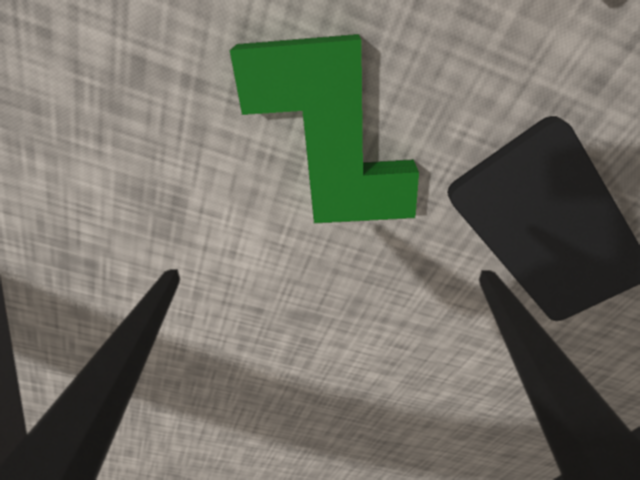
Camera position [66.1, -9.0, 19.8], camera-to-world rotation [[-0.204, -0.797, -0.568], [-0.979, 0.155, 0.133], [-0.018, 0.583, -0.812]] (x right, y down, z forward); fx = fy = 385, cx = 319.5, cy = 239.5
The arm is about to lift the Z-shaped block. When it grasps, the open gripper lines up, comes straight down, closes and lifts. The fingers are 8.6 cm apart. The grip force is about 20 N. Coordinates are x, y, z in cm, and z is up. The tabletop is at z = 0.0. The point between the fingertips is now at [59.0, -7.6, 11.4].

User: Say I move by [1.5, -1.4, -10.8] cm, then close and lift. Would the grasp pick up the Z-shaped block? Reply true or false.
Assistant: false
